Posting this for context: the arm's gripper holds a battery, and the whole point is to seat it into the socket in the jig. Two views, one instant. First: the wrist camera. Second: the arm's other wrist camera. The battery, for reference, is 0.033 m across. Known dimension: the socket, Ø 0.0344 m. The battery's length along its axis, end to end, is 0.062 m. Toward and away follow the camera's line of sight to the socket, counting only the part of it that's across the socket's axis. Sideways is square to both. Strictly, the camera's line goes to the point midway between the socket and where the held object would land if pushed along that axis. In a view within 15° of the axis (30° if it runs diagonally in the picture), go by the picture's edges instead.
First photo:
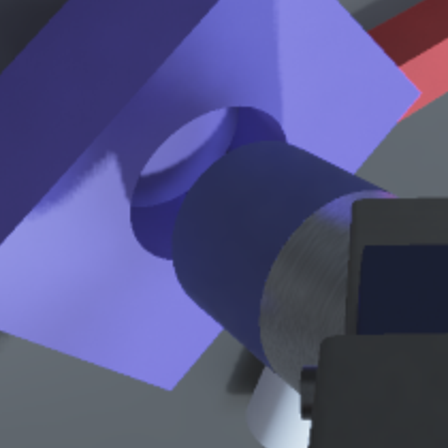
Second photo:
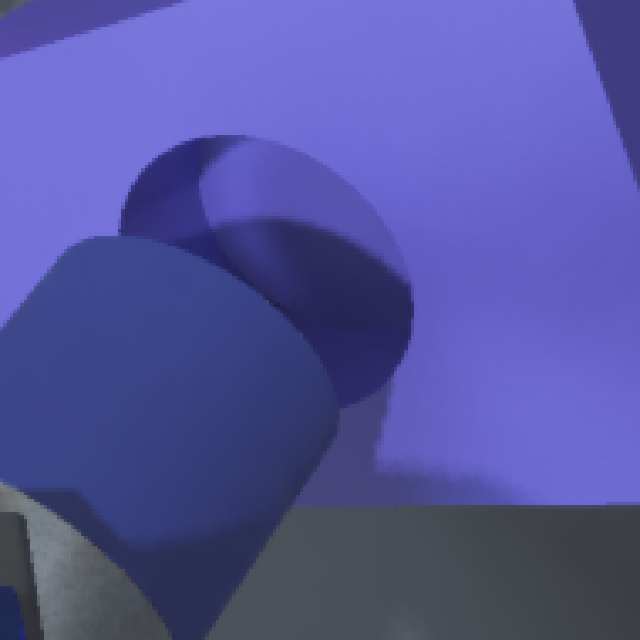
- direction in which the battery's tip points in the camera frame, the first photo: [-0.61, -0.18, 0.77]
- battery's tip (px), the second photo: (189, 352)
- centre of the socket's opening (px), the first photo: (213, 185)
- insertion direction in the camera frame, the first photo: [-0.63, -0.44, 0.64]
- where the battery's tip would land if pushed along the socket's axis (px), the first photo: (212, 183)
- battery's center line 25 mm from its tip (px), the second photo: (57, 533)
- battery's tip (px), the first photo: (255, 228)
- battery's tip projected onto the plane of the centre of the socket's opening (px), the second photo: (257, 282)
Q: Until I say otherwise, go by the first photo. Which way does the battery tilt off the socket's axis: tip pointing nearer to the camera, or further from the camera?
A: further
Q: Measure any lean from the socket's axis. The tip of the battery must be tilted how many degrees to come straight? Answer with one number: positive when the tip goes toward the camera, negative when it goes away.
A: +15°
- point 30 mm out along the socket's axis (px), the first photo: (302, 278)
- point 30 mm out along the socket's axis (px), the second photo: (114, 423)
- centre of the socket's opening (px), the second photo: (256, 278)
